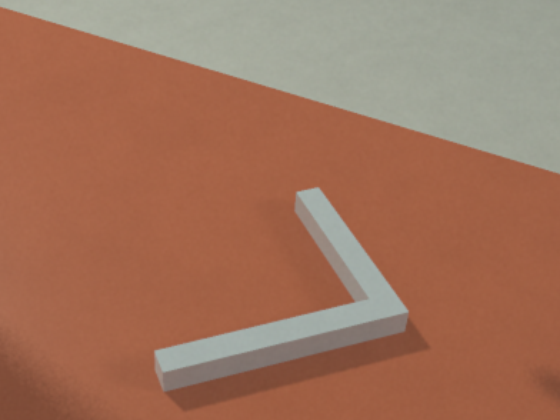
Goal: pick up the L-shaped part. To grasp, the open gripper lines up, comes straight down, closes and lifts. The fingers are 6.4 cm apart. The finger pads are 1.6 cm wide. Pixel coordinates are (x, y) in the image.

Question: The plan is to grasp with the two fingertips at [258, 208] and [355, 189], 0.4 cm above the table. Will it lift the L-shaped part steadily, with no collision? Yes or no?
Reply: No
